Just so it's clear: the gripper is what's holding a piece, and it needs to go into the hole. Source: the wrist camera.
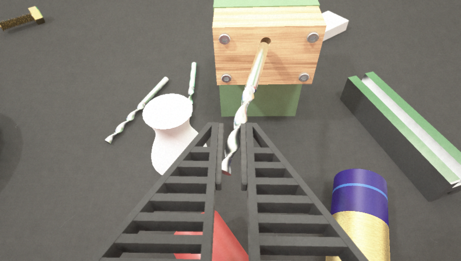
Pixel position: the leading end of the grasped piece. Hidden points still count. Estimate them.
[264, 46]

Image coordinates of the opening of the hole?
[265, 42]

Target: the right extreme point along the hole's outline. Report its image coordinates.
[271, 41]

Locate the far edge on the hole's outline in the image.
[266, 46]

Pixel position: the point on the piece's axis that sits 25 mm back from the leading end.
[253, 78]

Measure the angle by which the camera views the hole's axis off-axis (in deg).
32

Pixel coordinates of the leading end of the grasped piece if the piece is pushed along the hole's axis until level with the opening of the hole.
[263, 43]

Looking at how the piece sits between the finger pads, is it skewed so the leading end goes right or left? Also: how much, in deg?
14 degrees right

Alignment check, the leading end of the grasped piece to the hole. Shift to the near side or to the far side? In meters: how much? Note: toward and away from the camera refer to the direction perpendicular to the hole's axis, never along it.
0.0008 m to the near side

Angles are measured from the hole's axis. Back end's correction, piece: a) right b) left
a
